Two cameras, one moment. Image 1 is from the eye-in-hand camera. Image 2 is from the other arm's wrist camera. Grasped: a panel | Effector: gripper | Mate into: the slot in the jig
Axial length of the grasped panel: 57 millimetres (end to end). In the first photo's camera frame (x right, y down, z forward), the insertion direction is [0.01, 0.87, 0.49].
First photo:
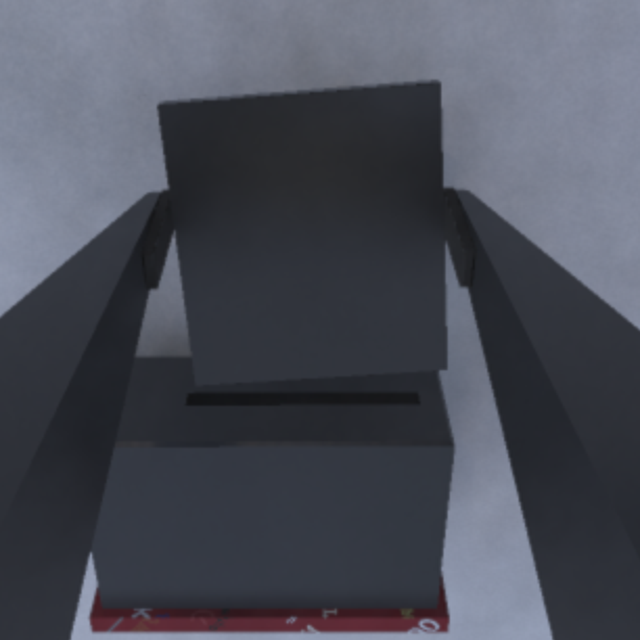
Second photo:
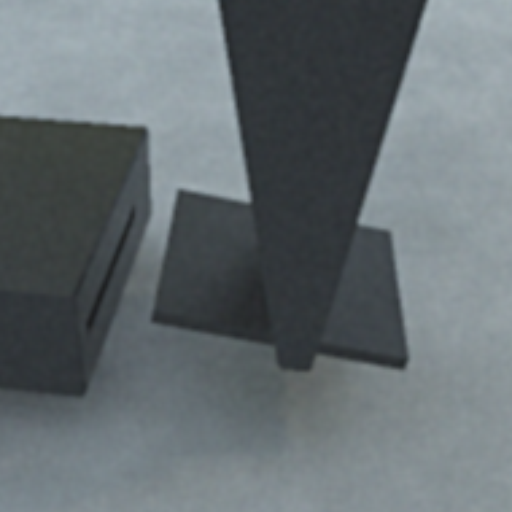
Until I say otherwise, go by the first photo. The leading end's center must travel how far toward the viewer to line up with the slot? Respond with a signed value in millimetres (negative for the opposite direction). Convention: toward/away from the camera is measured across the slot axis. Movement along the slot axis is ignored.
-8.6
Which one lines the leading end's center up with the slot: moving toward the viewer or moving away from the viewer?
away
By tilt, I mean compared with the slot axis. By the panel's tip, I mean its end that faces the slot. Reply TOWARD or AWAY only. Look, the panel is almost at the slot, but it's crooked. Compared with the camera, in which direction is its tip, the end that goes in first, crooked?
TOWARD
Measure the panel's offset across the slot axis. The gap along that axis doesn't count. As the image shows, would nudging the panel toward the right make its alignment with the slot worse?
Yes
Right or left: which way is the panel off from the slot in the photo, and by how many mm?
Right, 3.8 mm
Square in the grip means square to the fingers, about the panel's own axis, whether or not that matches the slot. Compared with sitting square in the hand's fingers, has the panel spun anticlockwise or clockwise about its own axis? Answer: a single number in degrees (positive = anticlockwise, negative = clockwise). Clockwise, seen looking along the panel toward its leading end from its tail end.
0
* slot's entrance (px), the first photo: x=302, y=398
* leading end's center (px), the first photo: x=320, y=374
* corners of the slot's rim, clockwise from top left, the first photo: x=187, y=392, x=418, y=391, x=420, y=404, x=185, y=405
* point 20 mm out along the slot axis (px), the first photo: x=301, y=323
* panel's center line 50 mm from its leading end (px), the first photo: x=300, y=128
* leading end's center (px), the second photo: x=164, y=249
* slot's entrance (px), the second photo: x=113, y=264
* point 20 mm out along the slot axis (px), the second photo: x=193, y=272
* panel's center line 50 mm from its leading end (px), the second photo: x=371, y=289
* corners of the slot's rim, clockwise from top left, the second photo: x=134, y=203, x=135, y=216, x=87, y=337, x=86, y=322
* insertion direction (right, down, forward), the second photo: [-0.99, -0.09, 0.10]
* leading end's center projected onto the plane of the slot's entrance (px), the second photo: x=107, y=244
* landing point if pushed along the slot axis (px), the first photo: x=320, y=426
